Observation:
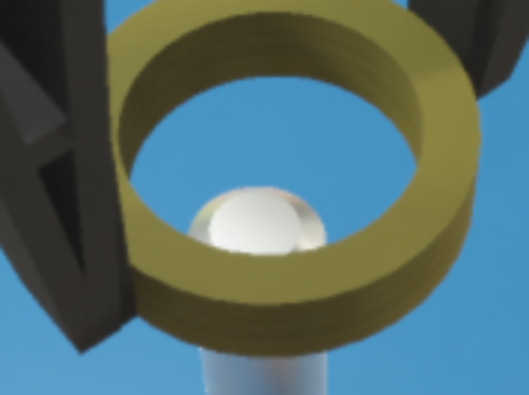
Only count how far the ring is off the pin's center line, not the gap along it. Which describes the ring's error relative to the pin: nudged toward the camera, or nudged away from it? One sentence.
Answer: It's nudged toward the camera.
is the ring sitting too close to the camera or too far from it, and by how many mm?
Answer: too close to the camera, 1.0 mm
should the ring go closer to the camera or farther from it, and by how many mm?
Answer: farther from the camera, 1.0 mm
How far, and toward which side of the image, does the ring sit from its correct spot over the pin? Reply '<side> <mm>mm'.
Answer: right 1.7mm
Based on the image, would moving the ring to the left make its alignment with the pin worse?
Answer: No
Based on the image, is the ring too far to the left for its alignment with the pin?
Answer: No
